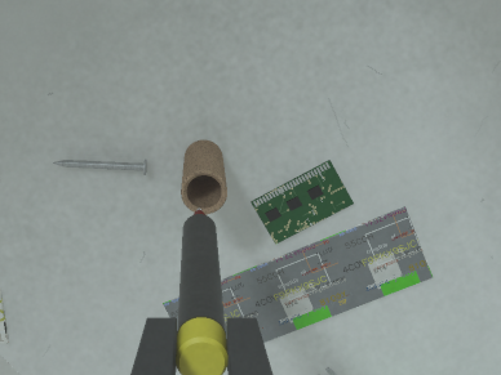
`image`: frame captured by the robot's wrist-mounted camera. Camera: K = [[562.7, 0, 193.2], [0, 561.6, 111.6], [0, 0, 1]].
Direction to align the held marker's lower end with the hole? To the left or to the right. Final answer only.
right
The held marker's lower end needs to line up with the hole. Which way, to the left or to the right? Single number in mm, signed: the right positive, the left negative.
2.5
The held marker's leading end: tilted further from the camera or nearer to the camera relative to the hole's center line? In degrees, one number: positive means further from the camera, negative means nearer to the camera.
1.2
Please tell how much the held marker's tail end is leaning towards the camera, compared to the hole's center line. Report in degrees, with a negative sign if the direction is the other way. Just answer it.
1.2
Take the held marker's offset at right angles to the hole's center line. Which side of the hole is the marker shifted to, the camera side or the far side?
The far side, 3.7 mm.
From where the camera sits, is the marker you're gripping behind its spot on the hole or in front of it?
Behind
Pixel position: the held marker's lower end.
[199, 209]
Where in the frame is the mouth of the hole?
[204, 193]
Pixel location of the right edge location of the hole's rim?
[221, 192]
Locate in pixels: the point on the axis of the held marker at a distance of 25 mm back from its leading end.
[199, 230]
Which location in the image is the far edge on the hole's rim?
[204, 209]
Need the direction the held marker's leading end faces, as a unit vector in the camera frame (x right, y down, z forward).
[0.00, -0.19, 0.98]
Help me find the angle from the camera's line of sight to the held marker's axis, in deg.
20.9
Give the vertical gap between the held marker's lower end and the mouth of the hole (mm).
11.8
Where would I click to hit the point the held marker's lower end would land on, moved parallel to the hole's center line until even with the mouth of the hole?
[199, 200]
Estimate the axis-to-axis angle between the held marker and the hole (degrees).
1.3
